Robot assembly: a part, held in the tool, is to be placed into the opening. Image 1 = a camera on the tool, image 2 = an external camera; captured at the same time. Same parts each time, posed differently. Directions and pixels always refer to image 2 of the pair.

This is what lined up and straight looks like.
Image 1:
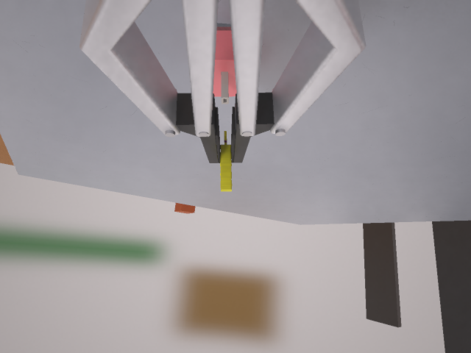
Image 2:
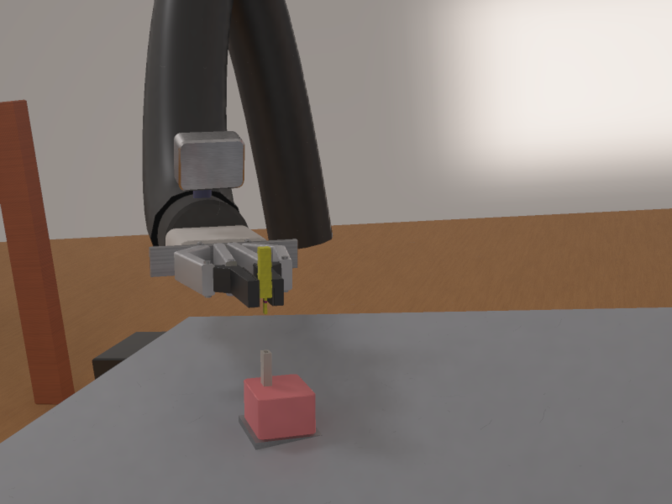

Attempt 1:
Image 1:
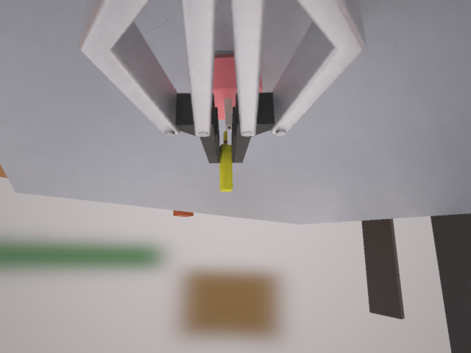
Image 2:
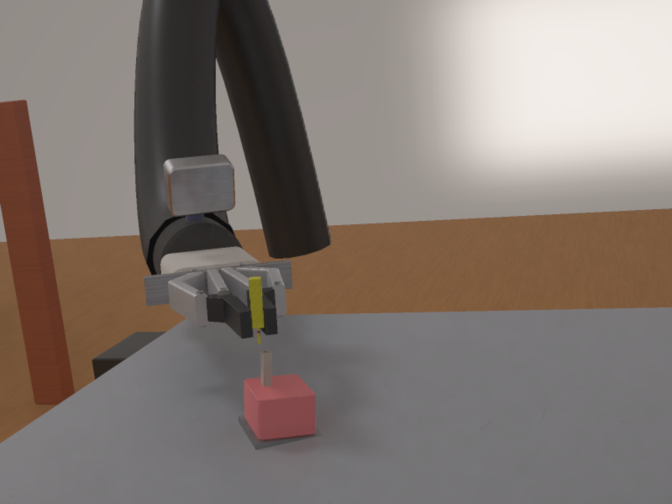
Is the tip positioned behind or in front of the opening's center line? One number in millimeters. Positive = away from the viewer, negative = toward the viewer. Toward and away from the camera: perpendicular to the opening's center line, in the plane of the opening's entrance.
2.5

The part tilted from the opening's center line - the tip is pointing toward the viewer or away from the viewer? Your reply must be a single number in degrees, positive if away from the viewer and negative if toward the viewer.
0.7
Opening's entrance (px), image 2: x=265, y=351

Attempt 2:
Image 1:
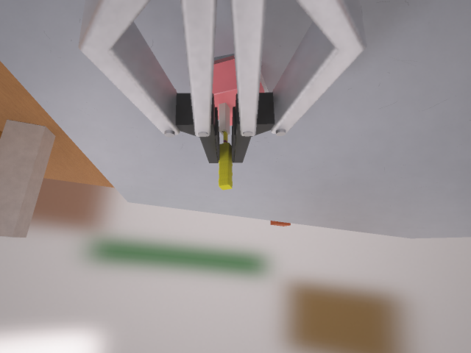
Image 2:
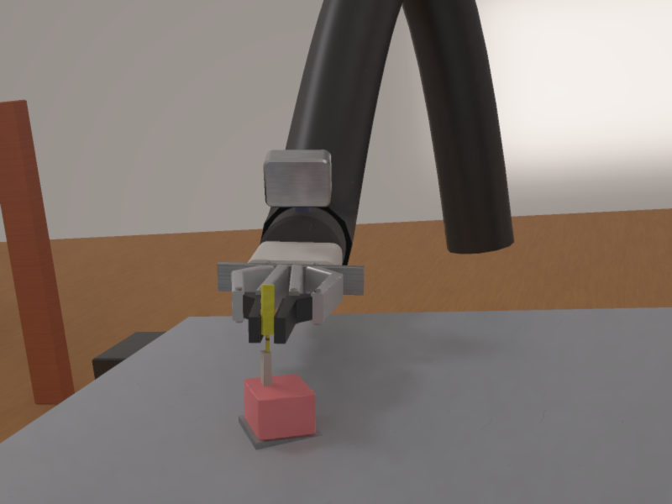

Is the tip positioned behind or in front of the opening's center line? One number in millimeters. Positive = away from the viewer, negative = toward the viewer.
-0.6

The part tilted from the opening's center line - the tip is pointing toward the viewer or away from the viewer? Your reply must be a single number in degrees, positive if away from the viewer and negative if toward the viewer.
-7.7
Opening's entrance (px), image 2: x=265, y=351

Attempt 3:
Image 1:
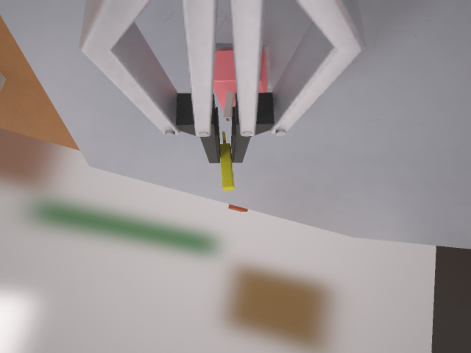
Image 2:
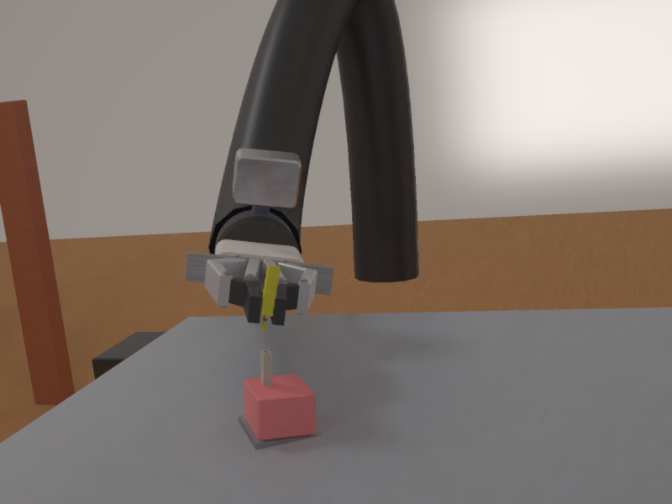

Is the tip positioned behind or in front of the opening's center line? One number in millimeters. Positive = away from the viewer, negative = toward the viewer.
3.3

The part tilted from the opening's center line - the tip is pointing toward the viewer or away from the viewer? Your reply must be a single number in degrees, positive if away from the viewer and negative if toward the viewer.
-7.6
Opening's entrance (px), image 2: x=265, y=351

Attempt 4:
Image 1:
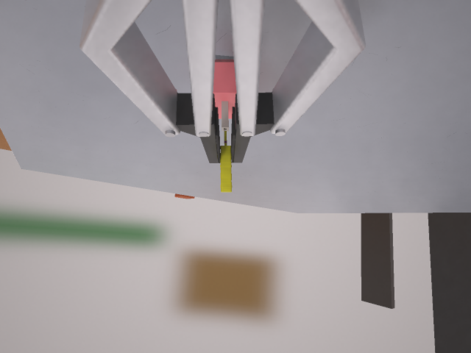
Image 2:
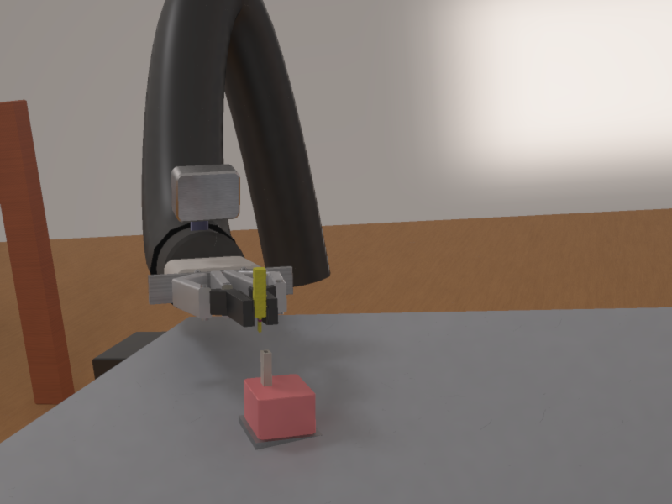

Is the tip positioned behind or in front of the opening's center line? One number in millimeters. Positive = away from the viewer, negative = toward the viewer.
15.8

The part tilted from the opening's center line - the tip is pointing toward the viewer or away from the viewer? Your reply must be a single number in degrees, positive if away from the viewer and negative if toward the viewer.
3.9
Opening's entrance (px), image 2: x=265, y=351
